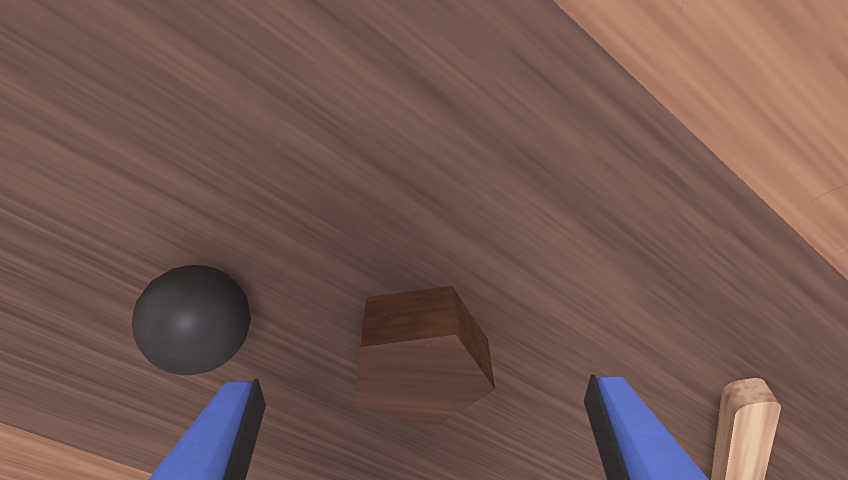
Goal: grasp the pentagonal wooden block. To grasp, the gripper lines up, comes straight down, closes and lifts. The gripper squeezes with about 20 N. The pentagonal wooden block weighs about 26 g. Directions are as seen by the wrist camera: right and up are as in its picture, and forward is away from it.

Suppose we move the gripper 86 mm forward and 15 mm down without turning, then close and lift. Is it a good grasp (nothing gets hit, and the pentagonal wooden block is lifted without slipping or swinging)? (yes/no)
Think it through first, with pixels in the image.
Open fingertips: [332, 365] and [516, 362]
Their height above the table: 13 mm
Way in: clear.
The fingers overlap it by 11 mm from their tips.
Width at the pads: 50 mm
Once gripped, the pads press on it about 5° from head-on.
Weight: about 26 g
Center of mass: [419, 357], 3 mm horizontally from the middle of where it's gripped
The pads can hold that.
Answer: yes

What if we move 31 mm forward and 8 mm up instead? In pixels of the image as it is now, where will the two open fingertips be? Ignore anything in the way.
[297, 328] and [551, 325]

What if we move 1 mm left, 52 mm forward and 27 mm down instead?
[309, 429] and [530, 426]

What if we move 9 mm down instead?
[262, 432] and [586, 428]

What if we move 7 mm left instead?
[227, 391] and [551, 387]

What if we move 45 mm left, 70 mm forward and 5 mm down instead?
[194, 347] and [394, 345]

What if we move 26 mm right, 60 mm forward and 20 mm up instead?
[397, 278] and [609, 276]

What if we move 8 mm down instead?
[262, 429] and [586, 425]

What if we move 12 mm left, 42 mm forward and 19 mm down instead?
[265, 414] and [502, 411]
